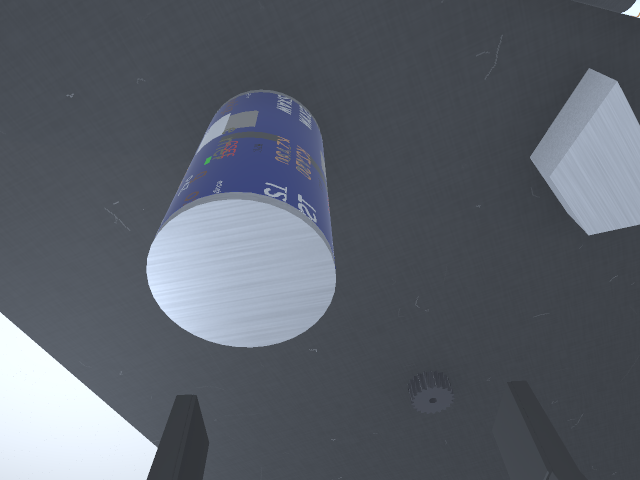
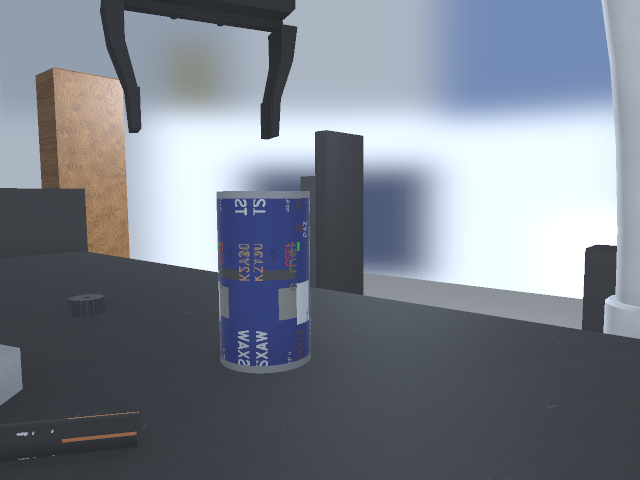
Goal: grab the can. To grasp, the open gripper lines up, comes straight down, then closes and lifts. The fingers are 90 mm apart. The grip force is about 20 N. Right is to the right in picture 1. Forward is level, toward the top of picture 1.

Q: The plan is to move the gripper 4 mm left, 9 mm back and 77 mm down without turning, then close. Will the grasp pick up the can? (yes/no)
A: no
